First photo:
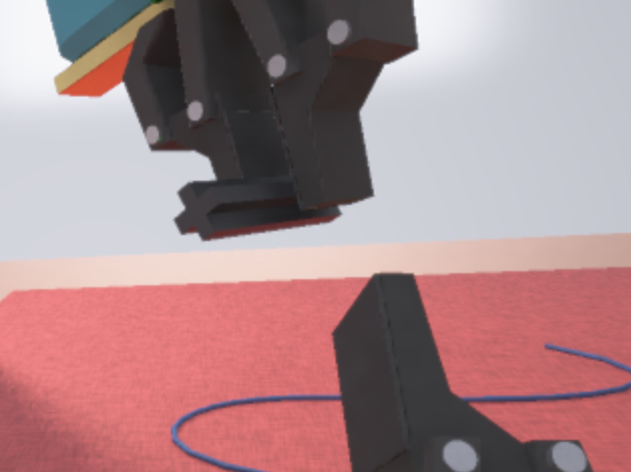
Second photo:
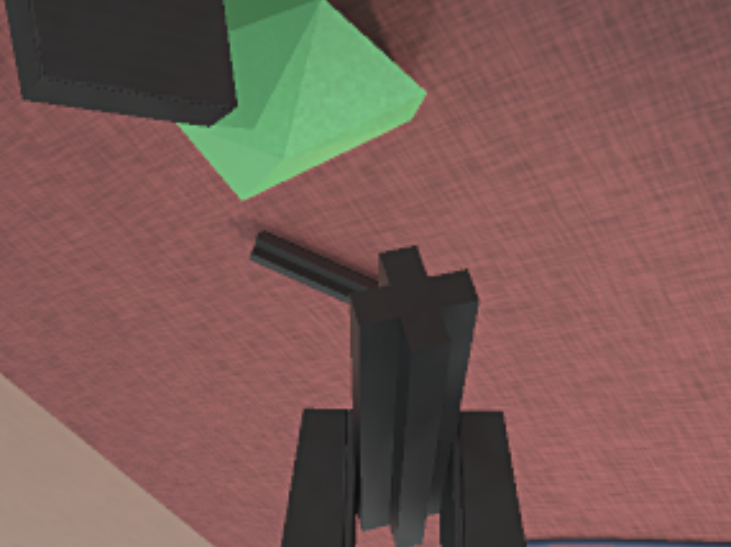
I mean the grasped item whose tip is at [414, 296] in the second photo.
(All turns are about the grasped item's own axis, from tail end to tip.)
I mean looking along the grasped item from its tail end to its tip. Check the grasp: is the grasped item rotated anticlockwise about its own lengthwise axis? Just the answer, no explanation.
No
